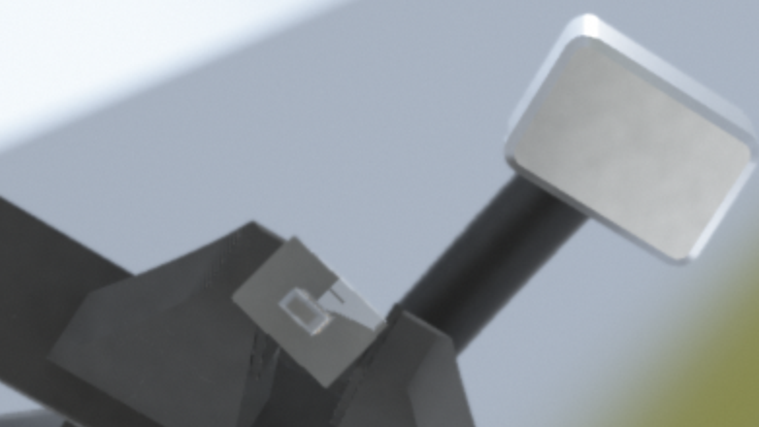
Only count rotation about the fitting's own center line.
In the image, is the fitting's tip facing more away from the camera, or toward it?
Toward
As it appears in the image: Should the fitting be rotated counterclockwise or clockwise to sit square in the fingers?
Counterclockwise
